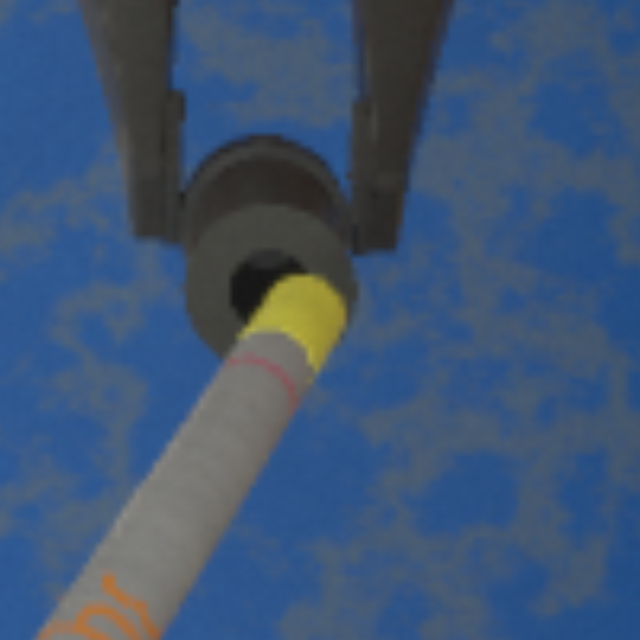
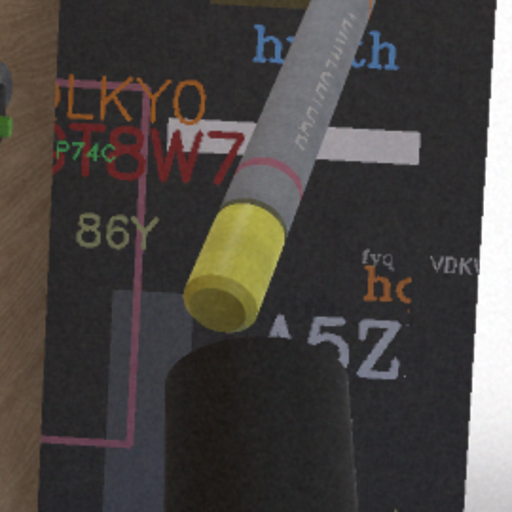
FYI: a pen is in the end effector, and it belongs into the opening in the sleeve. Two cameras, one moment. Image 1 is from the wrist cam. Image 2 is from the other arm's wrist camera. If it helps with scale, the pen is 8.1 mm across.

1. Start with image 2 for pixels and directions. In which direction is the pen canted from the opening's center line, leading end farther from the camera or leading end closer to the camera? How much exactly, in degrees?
Closer, 14°
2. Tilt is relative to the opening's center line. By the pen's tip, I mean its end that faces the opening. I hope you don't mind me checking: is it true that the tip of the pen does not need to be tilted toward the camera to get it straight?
Yes
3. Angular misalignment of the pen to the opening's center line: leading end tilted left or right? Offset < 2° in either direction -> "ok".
Left
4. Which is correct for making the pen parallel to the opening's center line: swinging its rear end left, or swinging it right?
Left
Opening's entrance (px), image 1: x=270, y=290
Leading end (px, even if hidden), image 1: x=309, y=307
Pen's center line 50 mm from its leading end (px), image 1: x=148, y=562
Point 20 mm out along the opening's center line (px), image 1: x=273, y=334
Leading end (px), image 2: x=217, y=310
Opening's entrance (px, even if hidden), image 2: x=256, y=385
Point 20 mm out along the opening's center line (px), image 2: x=251, y=224
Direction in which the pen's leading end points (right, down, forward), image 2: [-0.24, 0.55, -0.80]
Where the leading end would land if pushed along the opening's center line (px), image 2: x=218, y=384
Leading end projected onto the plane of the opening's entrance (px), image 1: x=306, y=289
